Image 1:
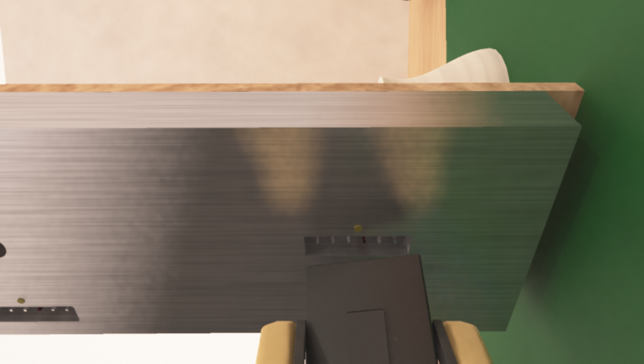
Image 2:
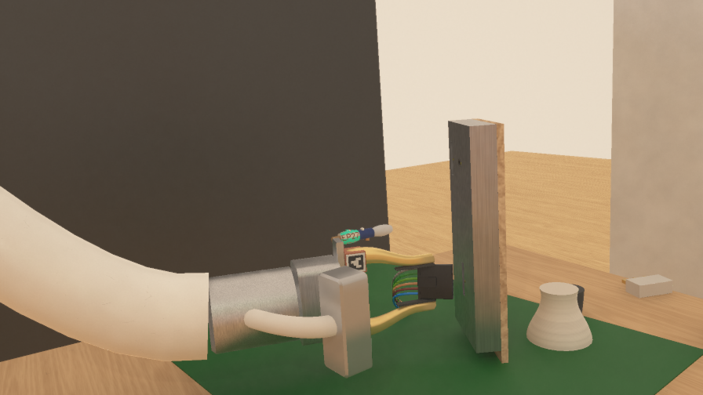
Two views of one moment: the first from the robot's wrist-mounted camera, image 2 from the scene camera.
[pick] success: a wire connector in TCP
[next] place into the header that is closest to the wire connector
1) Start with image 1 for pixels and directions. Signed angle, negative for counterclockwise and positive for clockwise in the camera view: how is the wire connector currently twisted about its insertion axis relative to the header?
-12°
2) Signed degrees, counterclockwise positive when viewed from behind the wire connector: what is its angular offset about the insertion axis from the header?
+12
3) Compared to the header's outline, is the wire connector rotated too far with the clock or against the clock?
against
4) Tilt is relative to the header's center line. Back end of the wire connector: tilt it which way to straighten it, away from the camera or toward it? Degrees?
Toward the camera, 20°
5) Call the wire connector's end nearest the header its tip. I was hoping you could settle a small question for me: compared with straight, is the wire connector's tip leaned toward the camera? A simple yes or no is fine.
Yes
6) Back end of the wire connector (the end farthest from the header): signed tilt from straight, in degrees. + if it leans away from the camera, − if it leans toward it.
20°
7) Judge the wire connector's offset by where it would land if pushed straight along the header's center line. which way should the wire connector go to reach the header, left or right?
left
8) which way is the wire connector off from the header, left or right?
right
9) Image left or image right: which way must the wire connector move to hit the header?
Image left
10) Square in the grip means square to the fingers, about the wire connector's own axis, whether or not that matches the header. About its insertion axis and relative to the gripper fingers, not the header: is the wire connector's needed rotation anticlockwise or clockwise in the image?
clockwise
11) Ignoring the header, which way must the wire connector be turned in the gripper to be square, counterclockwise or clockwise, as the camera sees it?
It must be turned clockwise in the gripper.
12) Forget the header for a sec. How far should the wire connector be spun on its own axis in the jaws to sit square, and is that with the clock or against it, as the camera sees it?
12 degrees with the clock
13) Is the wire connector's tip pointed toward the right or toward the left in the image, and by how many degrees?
Toward the right, 2°
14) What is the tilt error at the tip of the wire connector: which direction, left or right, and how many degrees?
Right, 2°
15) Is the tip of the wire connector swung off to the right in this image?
Yes.
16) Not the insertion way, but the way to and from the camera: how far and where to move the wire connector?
1.9 mm farther from the camera
